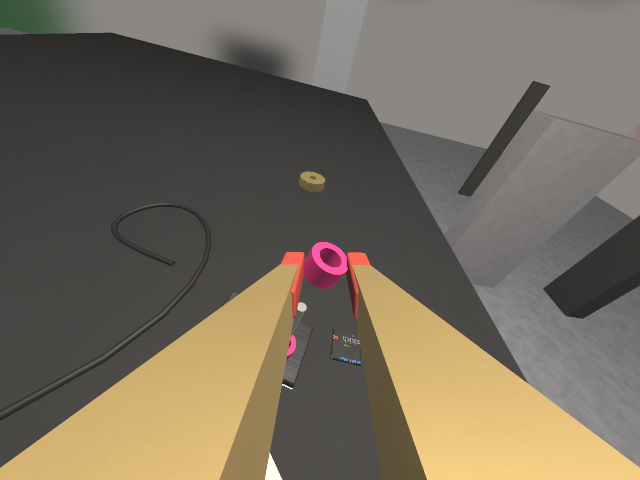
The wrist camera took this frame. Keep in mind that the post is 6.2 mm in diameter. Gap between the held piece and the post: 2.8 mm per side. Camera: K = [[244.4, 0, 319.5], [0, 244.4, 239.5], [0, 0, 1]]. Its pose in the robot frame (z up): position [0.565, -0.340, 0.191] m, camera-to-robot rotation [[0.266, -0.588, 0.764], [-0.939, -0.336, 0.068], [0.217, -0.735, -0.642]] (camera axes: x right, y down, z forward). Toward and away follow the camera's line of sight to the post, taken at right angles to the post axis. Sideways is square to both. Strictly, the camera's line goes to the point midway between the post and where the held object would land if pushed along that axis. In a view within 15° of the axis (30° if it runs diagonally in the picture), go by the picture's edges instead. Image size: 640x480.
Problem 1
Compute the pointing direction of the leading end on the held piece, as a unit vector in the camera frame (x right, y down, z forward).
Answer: [-0.43, 0.66, 0.62]
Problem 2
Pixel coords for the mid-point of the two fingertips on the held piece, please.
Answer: (325,262)
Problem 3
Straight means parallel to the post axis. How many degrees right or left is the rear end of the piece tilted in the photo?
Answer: 6° right.
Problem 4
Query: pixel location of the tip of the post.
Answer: (301,306)
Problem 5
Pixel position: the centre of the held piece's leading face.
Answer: (319,272)
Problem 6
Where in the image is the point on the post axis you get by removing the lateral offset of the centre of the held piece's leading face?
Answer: (319,272)
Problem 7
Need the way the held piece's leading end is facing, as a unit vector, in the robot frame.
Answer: [-0.03, 0.22, -0.97]
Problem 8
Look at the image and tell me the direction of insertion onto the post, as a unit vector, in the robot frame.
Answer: [0.00, 0.11, -0.99]
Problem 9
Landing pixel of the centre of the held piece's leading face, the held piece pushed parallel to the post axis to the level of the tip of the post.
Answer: (301,306)
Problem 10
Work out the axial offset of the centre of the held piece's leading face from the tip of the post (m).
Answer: 0.034
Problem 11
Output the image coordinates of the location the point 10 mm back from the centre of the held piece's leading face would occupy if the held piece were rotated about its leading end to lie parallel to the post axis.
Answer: (326,259)
